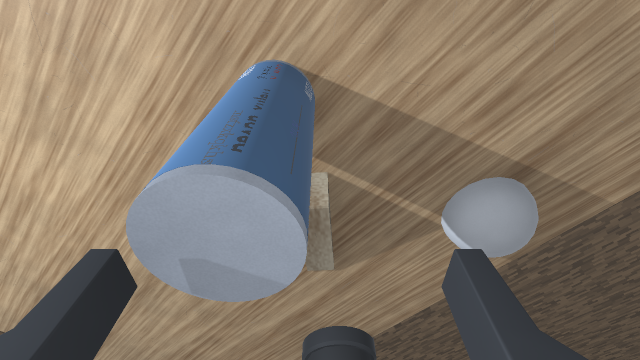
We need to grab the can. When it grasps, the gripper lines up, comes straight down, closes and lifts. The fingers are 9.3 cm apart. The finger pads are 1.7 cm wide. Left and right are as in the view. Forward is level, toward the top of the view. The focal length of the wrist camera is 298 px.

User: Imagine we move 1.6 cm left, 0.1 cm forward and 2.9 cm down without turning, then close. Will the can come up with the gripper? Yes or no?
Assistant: Yes
